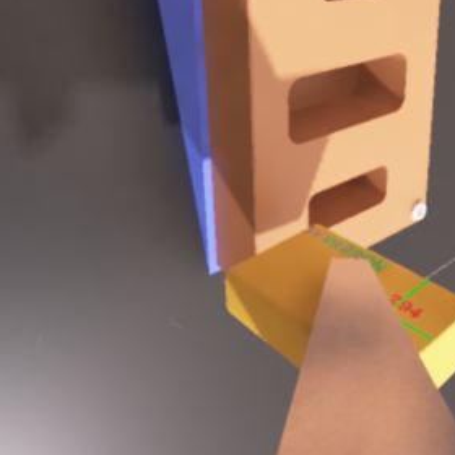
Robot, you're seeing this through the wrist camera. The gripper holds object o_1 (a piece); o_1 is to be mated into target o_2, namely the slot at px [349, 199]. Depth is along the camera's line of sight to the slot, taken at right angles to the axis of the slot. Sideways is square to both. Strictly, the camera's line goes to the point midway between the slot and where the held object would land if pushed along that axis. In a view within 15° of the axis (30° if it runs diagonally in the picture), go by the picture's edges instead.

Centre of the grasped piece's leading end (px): (276, 265)
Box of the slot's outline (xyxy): [307, 163, 388, 238]
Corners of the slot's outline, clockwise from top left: (307, 196), (388, 163), (386, 201), (307, 238)
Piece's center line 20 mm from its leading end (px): (335, 303)
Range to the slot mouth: 16.9 cm
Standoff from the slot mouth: 12 mm
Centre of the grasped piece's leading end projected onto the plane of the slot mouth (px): (250, 242)
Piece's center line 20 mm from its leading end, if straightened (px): (330, 310)
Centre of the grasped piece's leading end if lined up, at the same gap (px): (378, 215)
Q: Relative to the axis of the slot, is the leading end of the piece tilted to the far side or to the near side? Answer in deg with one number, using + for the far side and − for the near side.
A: -0.9
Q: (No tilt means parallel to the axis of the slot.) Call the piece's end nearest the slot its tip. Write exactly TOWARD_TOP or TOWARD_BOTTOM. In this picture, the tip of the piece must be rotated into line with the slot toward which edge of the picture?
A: TOWARD_TOP
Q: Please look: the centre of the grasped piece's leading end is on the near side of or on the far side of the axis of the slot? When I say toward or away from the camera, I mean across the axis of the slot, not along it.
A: Near side
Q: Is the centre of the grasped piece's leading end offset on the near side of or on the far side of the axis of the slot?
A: Near side
